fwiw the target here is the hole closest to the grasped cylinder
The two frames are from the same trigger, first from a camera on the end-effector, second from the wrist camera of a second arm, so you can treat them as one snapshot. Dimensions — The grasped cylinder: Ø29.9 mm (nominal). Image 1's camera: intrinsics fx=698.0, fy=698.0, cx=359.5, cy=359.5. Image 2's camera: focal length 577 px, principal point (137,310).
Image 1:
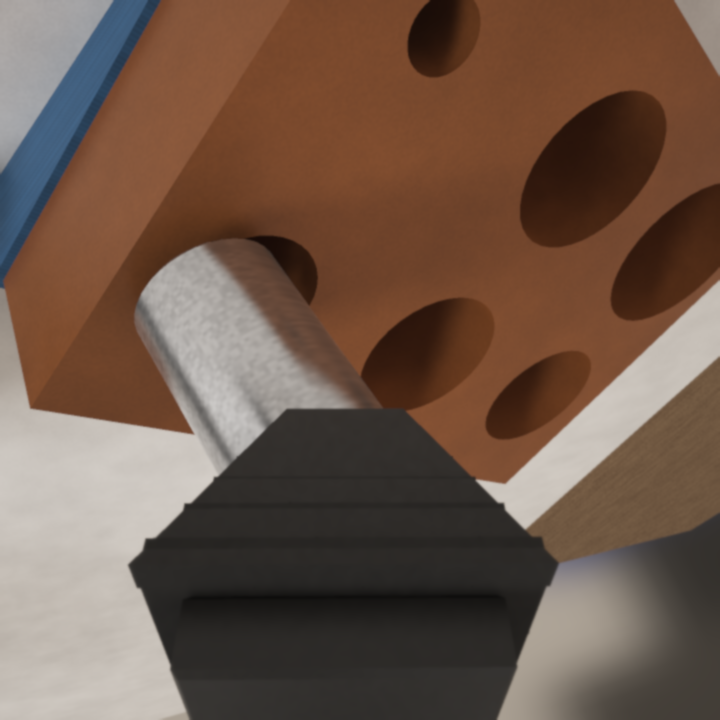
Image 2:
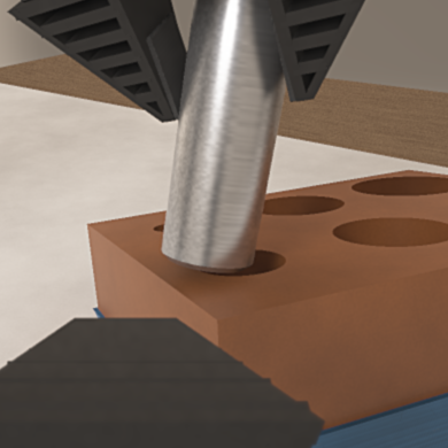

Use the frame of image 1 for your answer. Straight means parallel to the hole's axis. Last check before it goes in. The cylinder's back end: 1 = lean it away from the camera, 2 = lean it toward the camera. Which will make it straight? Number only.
2
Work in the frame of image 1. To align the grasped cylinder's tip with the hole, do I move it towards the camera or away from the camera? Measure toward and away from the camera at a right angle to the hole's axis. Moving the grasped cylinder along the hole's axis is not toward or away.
Away
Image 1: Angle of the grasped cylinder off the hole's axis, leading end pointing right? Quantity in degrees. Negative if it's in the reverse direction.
-5
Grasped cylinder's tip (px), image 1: (204,290)
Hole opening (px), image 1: (252,295)
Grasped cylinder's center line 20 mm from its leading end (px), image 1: (252,365)
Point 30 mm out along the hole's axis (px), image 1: (307,395)
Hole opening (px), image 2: (239,261)
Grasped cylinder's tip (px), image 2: (206,261)
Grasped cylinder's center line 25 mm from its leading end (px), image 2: (218,183)
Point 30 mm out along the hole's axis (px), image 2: (236,171)
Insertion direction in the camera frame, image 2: [0.10, 0.93, 0.36]
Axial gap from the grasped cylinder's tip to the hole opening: 2.9 mm
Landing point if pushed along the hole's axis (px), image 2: (206,269)
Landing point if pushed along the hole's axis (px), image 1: (199,281)
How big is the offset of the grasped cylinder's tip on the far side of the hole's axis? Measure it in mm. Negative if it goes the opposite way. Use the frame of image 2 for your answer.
-6.5
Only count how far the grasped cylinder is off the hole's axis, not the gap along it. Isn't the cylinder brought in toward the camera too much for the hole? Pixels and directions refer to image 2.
Yes
